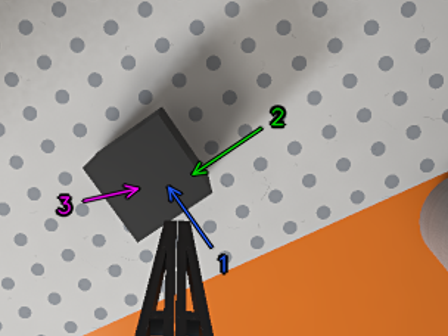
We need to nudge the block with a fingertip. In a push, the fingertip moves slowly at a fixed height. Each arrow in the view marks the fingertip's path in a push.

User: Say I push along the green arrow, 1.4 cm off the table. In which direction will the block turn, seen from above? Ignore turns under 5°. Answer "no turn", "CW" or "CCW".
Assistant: CW
